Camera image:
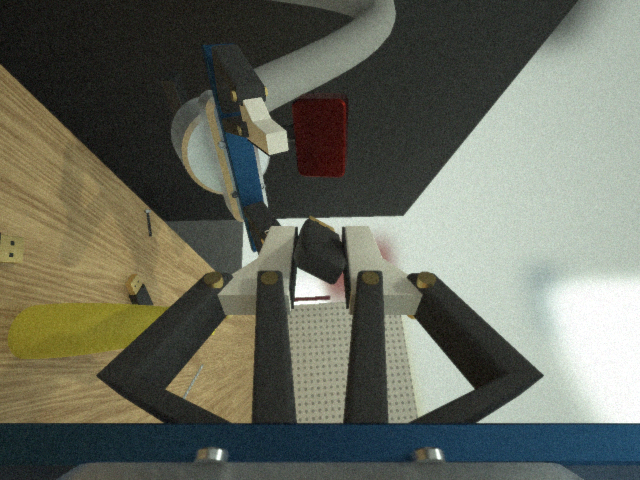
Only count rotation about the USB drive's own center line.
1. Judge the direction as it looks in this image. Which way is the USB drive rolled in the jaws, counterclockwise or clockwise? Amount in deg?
clockwise, 29 deg
